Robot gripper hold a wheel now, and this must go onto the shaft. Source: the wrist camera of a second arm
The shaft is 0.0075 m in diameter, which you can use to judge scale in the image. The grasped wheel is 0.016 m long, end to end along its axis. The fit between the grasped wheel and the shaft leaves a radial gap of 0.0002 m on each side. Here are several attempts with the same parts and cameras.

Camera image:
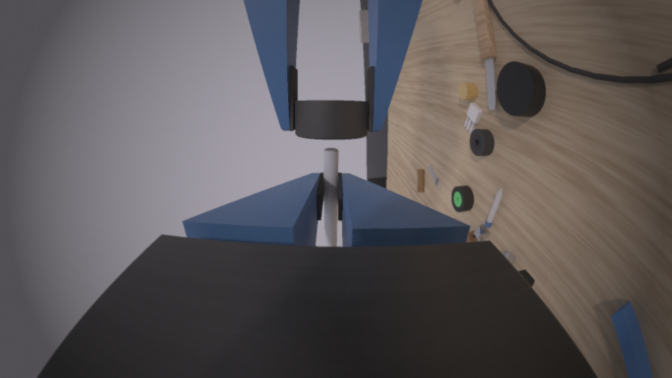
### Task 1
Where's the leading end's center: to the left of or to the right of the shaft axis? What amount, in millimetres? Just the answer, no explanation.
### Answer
0.0 mm
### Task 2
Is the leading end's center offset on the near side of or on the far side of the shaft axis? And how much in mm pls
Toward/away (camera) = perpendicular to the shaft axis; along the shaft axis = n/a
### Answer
near side, 0.1 mm
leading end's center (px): (331, 134)

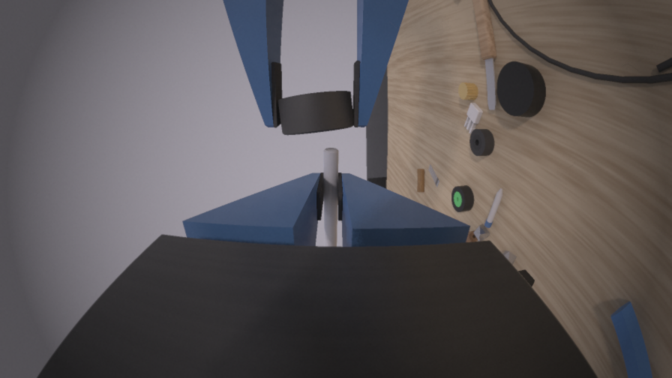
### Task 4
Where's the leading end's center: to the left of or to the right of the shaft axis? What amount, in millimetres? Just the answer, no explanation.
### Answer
left, 6.1 mm
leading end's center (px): (318, 129)

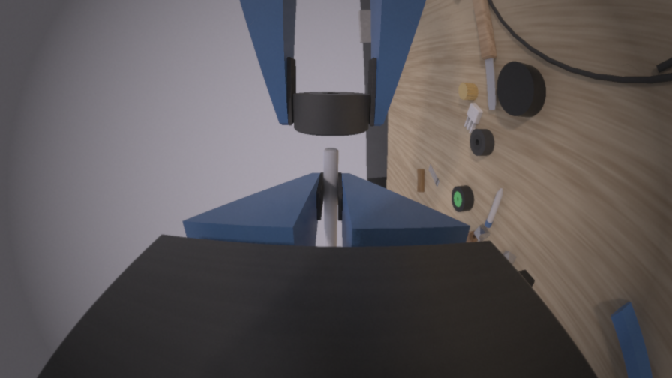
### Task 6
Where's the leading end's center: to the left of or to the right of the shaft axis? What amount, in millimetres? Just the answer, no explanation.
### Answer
right, 0.1 mm
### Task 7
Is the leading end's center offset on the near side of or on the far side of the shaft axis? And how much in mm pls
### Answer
near side, 2.8 mm
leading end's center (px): (331, 128)

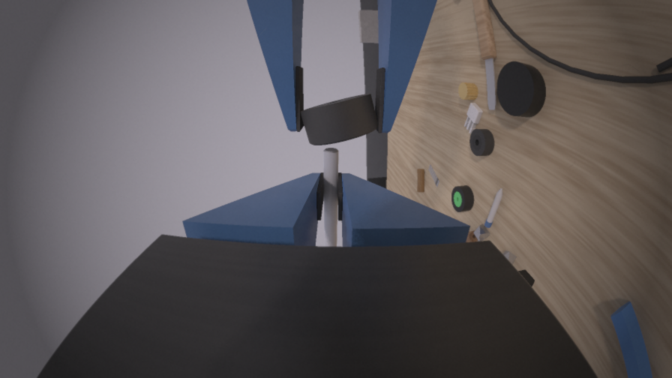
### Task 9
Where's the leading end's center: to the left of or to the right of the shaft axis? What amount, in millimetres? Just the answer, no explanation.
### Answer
right, 6.1 mm
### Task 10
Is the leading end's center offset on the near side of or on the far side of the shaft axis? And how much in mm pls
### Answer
far side, 1.4 mm
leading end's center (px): (343, 134)
